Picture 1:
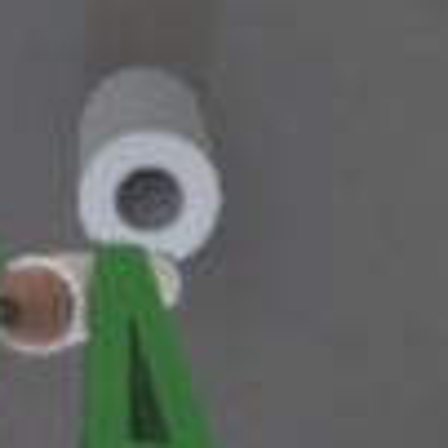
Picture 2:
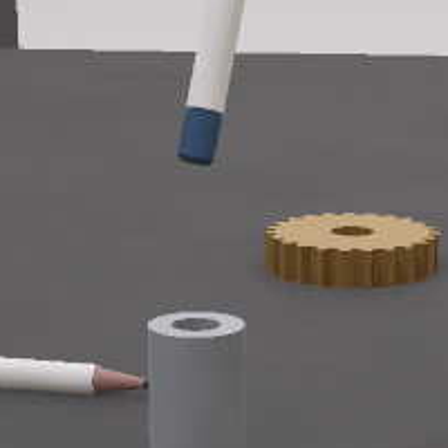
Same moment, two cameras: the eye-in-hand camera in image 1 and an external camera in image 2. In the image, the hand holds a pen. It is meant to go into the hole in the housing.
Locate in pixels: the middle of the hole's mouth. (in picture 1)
(149, 199)

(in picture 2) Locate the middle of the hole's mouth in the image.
(196, 324)

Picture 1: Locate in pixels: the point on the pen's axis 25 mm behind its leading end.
(136, 285)

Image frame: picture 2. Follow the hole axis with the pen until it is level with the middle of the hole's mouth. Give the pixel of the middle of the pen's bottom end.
(196, 324)

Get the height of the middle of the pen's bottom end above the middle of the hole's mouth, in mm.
36.5

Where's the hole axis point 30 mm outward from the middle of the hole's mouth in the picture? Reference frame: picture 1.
(155, 264)

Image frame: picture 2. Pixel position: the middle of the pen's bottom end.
(194, 162)

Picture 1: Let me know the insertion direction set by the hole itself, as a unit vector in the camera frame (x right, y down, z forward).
[0.09, -0.26, 0.96]

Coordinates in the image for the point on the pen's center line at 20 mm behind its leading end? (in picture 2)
(211, 72)

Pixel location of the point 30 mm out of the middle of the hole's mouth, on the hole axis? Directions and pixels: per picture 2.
(194, 192)

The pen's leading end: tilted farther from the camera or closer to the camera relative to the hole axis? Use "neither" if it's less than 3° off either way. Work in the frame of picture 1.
farther

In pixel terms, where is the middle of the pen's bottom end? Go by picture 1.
(157, 280)

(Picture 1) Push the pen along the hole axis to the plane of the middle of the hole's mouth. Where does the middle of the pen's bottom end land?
(149, 199)

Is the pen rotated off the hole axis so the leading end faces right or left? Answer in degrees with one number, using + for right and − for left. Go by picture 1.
6

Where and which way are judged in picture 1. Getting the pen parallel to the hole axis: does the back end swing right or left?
right

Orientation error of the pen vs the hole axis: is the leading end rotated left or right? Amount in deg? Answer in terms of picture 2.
11° left

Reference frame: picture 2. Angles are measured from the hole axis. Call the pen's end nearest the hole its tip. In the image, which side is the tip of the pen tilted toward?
Left
